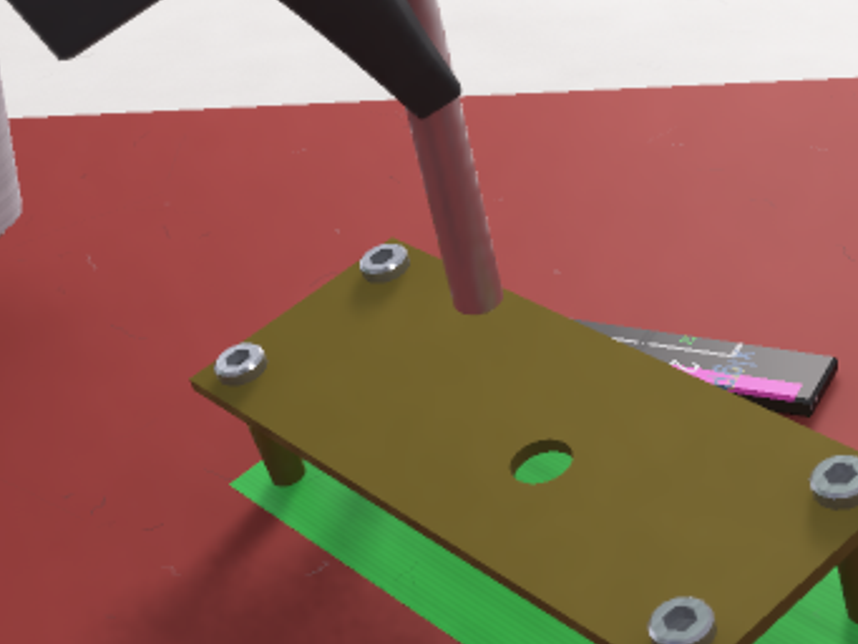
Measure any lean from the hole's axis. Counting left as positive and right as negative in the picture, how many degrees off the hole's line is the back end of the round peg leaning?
-4.2°

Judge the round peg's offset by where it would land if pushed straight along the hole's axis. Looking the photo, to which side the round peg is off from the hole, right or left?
Left

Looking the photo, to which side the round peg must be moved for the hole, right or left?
Right

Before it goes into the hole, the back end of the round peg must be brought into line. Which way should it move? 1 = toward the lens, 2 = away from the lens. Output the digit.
2

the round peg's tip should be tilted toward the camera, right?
yes

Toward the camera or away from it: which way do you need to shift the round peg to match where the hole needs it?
Away

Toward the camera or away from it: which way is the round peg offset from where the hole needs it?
Toward
